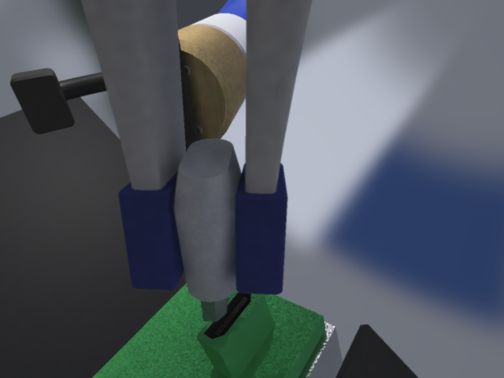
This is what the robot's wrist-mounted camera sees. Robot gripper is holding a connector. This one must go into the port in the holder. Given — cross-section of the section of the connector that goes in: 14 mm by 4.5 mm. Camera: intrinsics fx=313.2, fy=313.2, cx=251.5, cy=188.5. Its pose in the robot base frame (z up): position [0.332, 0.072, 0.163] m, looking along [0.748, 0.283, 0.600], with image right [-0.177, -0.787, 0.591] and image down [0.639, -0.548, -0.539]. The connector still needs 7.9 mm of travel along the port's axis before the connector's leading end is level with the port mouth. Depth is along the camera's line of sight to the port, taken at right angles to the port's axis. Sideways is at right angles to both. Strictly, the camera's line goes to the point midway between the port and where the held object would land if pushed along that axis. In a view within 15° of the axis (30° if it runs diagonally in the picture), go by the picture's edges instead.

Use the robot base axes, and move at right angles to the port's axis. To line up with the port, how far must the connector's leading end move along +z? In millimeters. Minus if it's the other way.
0.8
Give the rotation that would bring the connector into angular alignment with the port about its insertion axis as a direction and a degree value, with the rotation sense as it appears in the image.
clockwise 34 deg
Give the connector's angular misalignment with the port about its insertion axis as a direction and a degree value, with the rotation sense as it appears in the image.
anticlockwise 34 deg
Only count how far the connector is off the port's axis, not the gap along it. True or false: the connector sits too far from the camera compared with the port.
False
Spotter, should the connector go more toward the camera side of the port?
No
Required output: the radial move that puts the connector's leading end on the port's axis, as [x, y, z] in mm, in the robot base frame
[0.2, 0.3, 0.8]
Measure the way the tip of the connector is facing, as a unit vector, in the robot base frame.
[0.94, -0.31, -0.13]
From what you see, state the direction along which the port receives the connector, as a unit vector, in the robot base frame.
[0.86, -0.52, 0.00]
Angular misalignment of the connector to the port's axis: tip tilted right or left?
Left
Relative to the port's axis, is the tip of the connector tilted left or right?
Left
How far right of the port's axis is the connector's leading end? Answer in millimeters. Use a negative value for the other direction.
-0.6
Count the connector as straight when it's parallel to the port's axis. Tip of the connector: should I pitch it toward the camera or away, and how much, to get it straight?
Toward, 8°
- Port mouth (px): (230, 313)
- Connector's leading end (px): (219, 294)
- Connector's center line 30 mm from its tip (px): (209, 177)
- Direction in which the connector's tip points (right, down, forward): [0.00, 0.84, 0.54]
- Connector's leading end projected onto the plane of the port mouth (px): (229, 316)
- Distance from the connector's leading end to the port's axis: 0.9 mm
